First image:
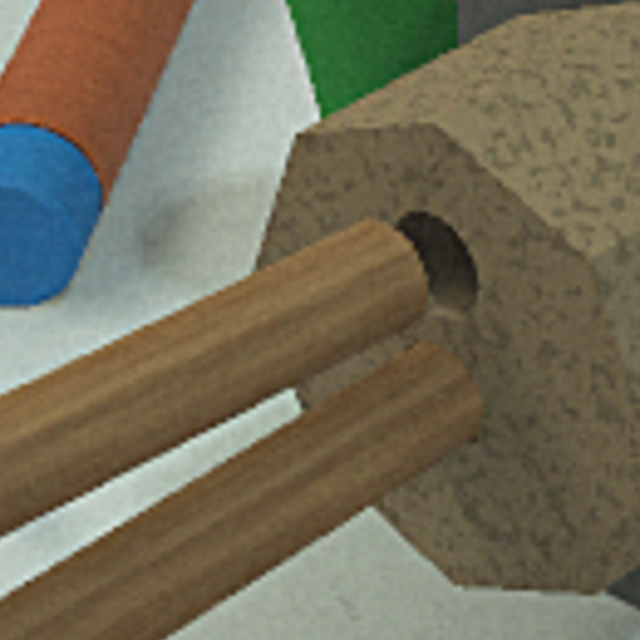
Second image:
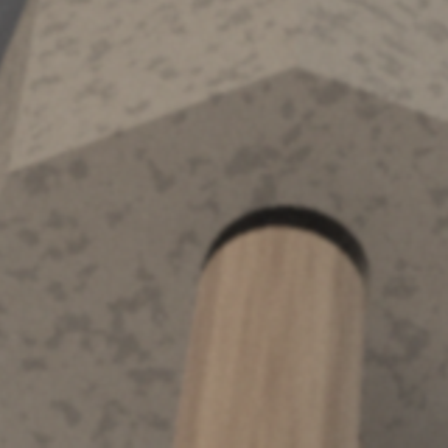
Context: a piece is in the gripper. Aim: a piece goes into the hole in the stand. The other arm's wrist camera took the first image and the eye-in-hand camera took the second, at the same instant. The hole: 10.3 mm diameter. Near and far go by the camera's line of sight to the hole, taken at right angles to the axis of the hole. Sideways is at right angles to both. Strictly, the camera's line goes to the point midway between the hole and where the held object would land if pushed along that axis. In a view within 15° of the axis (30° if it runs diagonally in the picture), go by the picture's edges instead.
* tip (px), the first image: (395, 269)
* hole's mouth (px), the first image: (434, 265)
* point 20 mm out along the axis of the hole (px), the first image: (269, 362)
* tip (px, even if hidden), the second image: (282, 296)
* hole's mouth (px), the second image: (285, 279)
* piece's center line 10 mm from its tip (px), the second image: (272, 385)
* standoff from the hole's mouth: 4.7 mm
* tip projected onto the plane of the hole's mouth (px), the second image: (282, 254)
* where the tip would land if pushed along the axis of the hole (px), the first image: (432, 247)
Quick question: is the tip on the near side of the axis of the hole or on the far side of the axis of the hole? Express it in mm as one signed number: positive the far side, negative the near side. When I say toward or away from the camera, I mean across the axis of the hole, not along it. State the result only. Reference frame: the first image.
-1.0
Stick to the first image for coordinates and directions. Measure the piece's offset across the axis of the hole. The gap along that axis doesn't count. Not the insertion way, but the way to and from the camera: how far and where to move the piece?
1.0 mm farther from the camera
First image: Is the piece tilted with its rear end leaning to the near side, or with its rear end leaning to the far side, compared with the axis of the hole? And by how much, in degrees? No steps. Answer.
1° to the far side
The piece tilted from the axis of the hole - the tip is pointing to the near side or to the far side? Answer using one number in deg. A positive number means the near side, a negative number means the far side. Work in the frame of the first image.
1
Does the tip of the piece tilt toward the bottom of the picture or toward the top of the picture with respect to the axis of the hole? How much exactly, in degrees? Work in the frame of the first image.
3° down
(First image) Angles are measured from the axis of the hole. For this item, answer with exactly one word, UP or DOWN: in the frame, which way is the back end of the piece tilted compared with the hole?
UP
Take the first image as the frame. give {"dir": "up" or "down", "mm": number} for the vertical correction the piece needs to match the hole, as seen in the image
{"dir": "down", "mm": 1.4}
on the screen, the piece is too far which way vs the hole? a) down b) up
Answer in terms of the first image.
b
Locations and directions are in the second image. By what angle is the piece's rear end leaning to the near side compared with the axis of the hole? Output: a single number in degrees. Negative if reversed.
2
